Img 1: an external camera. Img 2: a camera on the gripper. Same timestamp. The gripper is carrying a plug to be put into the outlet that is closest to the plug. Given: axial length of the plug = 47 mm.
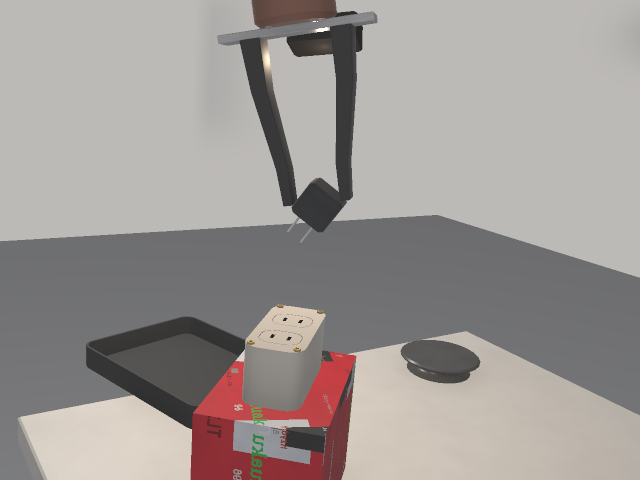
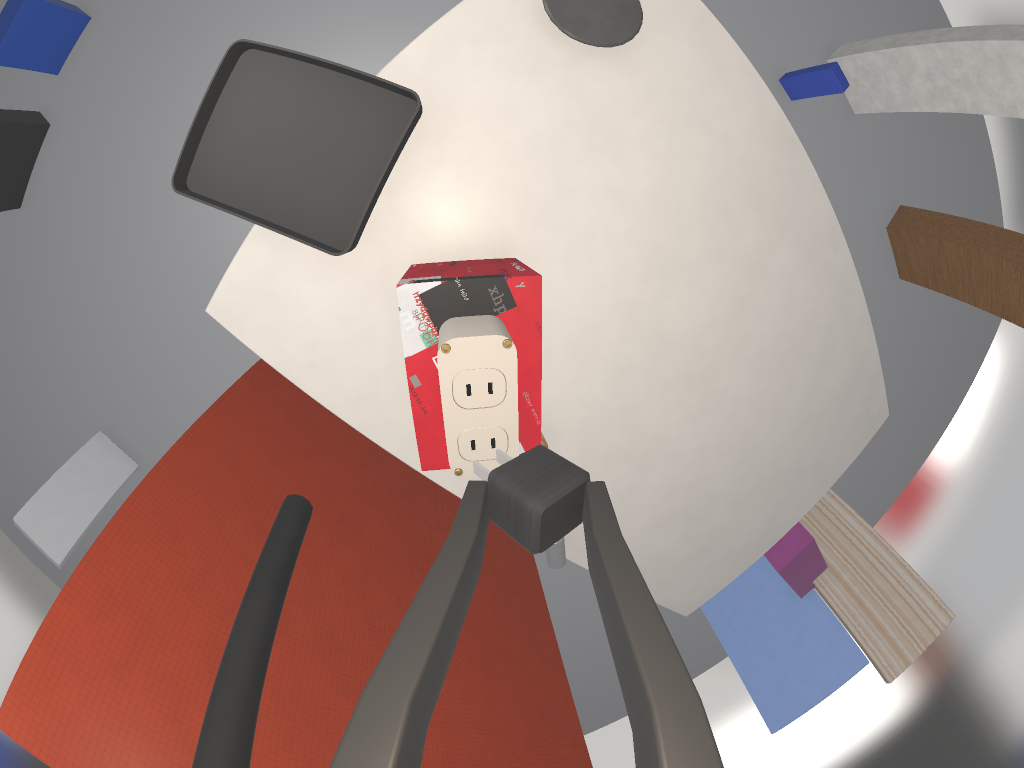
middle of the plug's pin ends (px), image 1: [294, 236]
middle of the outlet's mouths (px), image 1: [292, 320]
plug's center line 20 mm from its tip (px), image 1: [309, 217]
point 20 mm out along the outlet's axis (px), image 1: [294, 296]
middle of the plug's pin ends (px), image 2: [485, 460]
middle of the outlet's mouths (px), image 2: [479, 389]
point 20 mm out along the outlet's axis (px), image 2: [482, 404]
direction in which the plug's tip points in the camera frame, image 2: [-0.66, -0.33, 0.67]
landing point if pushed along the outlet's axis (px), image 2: [474, 392]
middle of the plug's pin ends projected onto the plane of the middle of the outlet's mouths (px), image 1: [288, 320]
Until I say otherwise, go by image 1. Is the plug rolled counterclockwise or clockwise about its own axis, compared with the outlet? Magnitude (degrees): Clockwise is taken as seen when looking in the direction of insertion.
0°
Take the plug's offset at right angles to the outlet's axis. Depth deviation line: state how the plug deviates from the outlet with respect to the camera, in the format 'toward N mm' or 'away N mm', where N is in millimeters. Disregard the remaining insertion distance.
toward 1.4 mm
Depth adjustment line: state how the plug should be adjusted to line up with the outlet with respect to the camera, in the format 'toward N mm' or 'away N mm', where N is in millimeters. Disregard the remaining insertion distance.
away 1.4 mm
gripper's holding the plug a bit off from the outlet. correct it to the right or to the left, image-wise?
to the right
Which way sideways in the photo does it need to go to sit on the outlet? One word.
right
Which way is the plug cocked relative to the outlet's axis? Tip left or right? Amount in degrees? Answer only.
left, 31°
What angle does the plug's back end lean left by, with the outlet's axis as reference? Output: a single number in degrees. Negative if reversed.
-31
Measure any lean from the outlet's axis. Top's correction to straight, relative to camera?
11° away from the camera.
